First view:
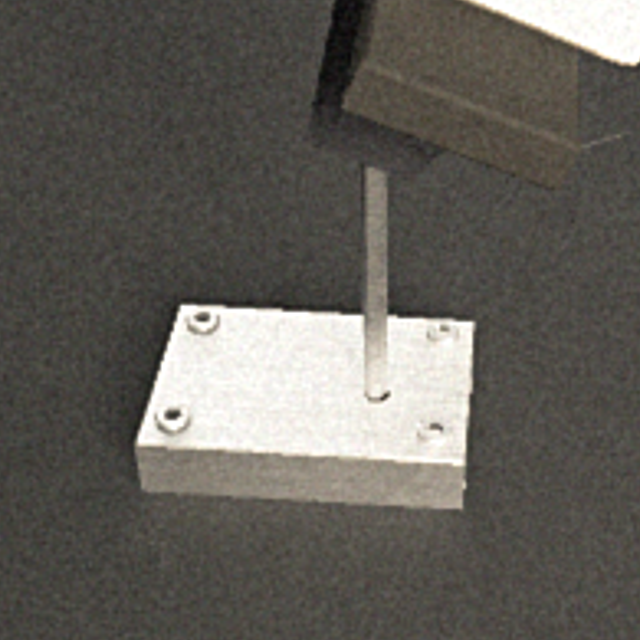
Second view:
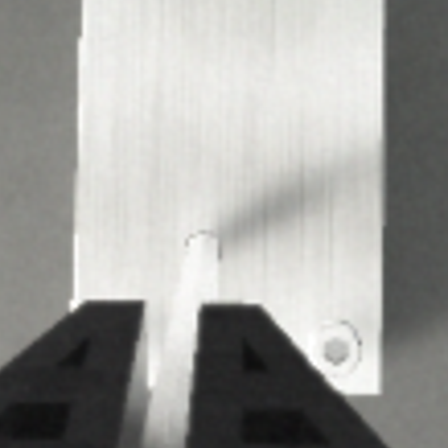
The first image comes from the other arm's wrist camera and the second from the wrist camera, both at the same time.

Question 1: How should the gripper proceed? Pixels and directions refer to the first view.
It's lined up and straight, so push it straight in.
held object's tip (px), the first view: [375, 392]
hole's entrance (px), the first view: [377, 393]
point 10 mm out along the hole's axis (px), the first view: [376, 351]
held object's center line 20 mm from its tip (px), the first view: [374, 305]
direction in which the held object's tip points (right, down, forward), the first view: [-0.04, 0.77, 0.64]
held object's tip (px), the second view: [204, 247]
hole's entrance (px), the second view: [203, 249]
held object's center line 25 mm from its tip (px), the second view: [193, 310]
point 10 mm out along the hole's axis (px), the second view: [199, 271]
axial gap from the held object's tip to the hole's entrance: 0.2 mm
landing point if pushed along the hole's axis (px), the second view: [204, 247]
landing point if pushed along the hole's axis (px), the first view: [375, 393]
